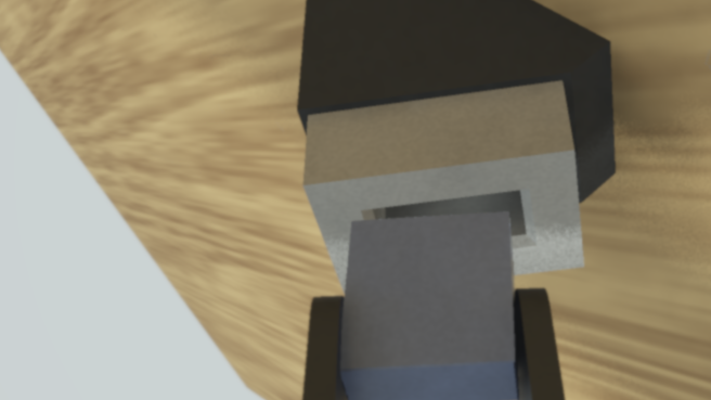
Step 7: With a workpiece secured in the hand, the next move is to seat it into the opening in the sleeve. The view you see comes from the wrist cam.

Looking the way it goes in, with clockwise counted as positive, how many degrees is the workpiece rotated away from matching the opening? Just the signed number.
+2.4
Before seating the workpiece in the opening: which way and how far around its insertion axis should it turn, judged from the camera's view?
counterclockwise 2.4°
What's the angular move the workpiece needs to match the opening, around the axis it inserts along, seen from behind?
2.4 degrees counterclockwise
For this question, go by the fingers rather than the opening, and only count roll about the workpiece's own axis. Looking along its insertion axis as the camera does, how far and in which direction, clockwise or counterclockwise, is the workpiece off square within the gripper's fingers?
It's 5.6° counterclockwise off square in the fingers.
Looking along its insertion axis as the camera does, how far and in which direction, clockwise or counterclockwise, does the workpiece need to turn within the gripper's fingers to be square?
It needs to turn 5.6° clockwise in the fingers.
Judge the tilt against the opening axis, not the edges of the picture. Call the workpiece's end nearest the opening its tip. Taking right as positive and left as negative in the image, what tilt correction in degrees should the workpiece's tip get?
-2.9°
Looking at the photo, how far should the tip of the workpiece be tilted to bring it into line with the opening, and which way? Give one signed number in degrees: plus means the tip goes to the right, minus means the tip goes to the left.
-2.9°
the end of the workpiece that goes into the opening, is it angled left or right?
right
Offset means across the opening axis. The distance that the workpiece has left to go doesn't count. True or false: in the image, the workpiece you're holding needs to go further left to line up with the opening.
False
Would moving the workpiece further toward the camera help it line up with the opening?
No
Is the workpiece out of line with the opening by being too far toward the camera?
Yes
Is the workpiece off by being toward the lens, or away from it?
Toward the lens, 16.1 mm.
